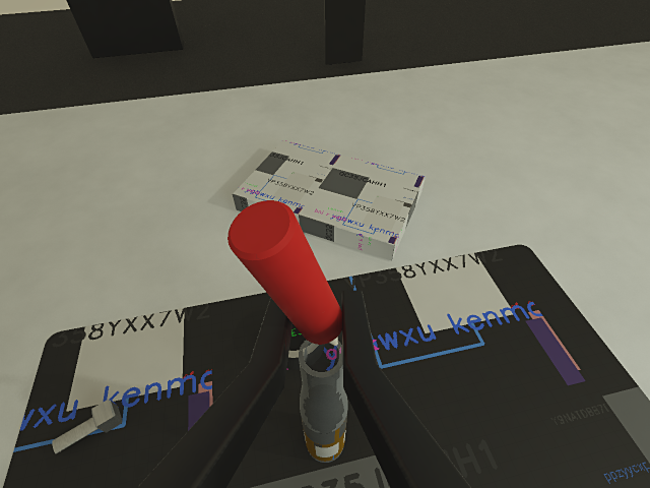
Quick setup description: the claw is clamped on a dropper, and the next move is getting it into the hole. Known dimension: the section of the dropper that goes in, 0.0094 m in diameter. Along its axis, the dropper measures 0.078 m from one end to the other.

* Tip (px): (335, 343)
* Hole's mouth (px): (321, 354)
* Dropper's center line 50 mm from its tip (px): (297, 285)
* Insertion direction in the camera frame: [0.01, 0.66, 0.75]
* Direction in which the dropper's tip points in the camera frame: [0.22, 0.52, 0.83]
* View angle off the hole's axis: 25 deg
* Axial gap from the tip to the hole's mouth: 0.010 m
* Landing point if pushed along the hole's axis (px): (335, 355)
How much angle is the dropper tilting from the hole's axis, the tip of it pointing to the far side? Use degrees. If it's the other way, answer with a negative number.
9
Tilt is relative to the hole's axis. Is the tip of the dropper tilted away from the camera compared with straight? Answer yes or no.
yes
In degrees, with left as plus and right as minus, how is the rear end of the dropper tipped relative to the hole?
+12°
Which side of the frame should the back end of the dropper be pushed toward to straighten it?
Right
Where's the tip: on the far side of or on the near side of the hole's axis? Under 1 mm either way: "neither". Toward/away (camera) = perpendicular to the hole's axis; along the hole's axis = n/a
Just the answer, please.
neither
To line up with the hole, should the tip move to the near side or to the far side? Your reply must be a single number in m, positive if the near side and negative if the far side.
0.000
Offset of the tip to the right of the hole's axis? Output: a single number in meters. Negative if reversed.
0.005
